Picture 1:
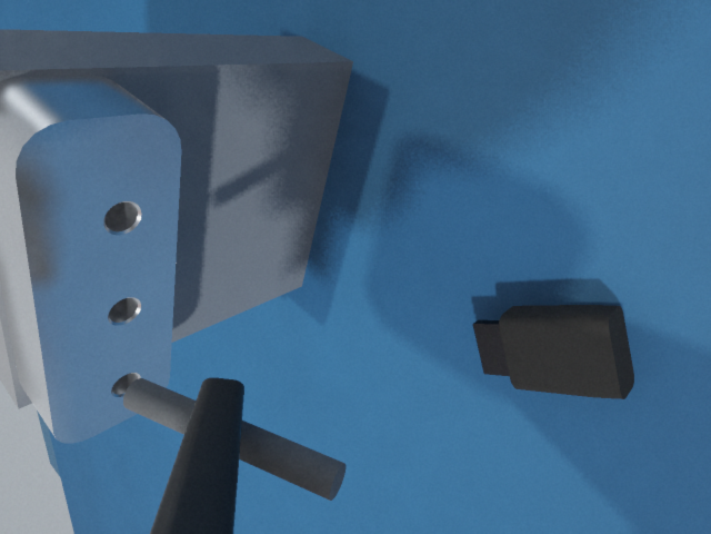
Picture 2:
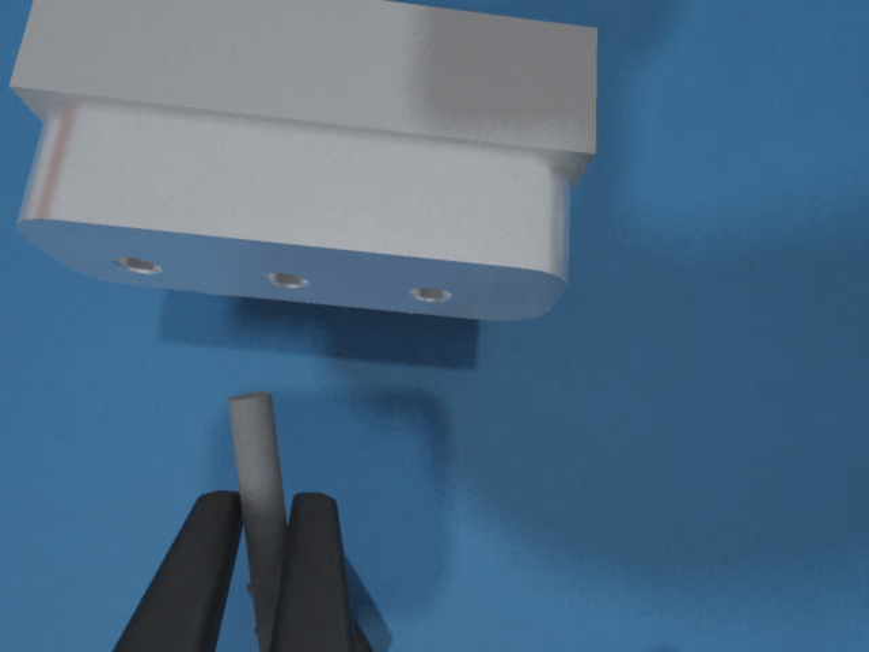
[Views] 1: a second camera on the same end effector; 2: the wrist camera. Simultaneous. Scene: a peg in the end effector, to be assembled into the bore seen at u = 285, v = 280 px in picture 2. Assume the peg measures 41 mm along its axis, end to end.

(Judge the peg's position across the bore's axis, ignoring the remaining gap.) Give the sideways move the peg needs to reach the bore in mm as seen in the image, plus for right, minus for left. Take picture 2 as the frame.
+2.6 mm
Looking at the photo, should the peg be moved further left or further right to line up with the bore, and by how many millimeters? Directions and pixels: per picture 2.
Further right, 2.6 mm
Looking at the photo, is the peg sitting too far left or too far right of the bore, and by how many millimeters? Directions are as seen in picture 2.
Too far left, 2.6 mm
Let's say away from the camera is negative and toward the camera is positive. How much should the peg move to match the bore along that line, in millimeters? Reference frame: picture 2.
-7.8 mm
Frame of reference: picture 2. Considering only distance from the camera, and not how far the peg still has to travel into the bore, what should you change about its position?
Move it farther from the camera
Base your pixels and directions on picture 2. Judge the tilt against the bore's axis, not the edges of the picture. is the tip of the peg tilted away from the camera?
no
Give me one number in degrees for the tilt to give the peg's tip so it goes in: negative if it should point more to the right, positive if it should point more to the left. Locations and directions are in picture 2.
-14.7°
